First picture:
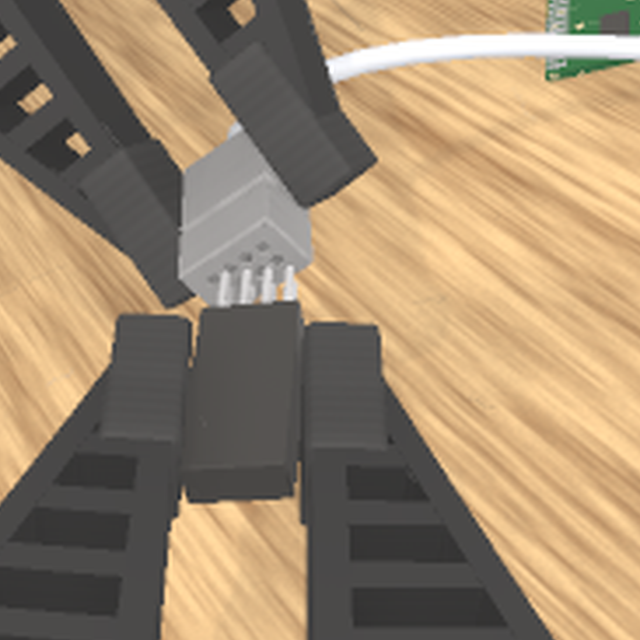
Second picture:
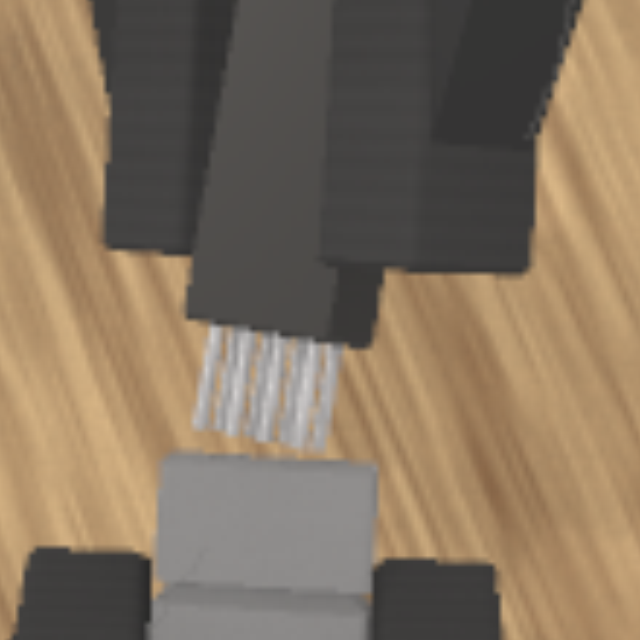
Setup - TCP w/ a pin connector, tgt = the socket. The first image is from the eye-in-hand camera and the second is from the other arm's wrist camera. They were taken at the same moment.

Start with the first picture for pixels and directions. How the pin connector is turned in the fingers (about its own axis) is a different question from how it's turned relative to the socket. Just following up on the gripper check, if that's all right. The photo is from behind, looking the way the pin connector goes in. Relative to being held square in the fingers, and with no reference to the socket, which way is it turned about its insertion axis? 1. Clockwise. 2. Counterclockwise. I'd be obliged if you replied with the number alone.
2

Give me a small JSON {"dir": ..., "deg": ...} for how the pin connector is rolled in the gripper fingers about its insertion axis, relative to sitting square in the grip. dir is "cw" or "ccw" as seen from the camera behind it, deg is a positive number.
{"dir": "ccw", "deg": 13}

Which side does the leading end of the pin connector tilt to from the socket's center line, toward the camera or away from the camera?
Toward

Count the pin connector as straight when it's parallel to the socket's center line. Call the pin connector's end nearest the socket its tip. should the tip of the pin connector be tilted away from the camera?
yes

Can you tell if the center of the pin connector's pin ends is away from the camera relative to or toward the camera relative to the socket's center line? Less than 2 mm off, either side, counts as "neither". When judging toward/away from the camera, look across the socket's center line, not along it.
neither

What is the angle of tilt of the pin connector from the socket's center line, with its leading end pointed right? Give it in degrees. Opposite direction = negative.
5

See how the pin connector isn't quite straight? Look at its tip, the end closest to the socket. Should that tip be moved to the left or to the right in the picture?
Left

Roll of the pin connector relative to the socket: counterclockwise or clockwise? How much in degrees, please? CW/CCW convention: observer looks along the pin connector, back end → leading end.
Clockwise, 29°

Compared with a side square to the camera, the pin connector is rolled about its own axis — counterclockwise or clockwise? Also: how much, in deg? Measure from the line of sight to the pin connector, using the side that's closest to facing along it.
Counterclockwise, 15°

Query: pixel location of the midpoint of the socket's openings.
[245, 271]

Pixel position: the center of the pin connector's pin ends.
[259, 279]

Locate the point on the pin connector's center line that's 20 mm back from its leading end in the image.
[245, 403]

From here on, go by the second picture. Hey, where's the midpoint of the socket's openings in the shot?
[272, 459]

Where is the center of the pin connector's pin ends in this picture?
[258, 439]

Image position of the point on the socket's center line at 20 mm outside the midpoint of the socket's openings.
[291, 156]

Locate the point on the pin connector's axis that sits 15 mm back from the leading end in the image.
[296, 216]

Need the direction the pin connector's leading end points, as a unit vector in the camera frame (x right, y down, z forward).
[-0.17, 0.96, -0.23]

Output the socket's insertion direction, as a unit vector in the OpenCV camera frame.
[-0.06, 0.97, -0.24]

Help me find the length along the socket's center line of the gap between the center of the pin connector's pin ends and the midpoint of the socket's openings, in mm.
1 mm

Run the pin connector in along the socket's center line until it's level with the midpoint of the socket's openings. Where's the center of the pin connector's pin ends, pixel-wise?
[256, 457]

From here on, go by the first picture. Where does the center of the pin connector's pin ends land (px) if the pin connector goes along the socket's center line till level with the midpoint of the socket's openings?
[259, 273]

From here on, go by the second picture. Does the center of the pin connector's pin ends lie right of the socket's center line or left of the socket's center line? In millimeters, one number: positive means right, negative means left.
-1

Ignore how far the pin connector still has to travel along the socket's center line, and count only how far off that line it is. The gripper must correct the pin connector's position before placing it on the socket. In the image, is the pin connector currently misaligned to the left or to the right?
To the left
